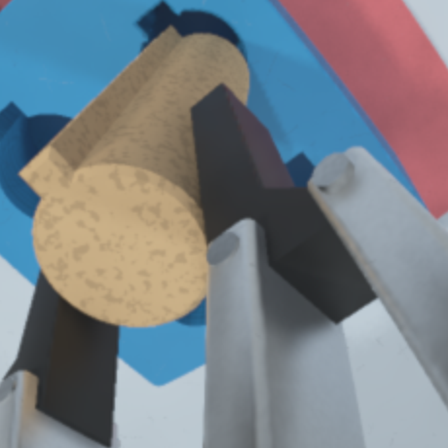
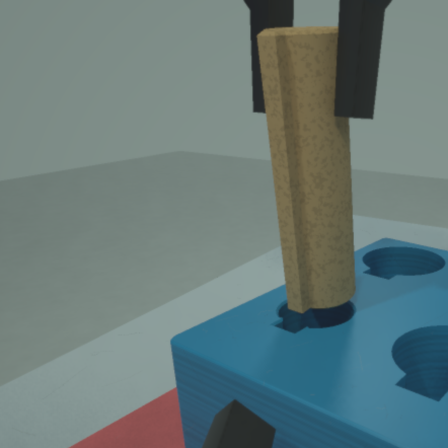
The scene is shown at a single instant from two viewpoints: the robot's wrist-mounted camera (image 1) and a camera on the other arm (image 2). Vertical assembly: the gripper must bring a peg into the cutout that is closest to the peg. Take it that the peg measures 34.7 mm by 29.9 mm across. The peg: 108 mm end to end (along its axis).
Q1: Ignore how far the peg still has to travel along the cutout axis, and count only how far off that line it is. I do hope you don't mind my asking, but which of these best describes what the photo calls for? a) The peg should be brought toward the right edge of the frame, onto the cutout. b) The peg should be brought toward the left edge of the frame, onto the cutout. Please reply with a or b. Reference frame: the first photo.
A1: b
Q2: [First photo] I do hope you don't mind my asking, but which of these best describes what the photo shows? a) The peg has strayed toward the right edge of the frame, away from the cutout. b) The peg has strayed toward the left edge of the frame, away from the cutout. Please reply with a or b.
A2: a
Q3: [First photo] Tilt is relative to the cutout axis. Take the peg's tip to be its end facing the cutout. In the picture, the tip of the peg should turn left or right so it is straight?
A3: left
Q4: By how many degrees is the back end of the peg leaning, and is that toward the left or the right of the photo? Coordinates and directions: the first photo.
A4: 6.0°, toward the left.
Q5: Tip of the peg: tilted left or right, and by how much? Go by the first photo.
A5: Right by 6.0°
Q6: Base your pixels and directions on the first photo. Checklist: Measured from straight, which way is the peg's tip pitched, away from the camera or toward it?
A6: The tip is pitched 3.9° away from the camera.
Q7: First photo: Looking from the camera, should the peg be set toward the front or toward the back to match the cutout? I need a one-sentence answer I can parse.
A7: It should be set toward the front.
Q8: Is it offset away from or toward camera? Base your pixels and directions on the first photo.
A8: Away
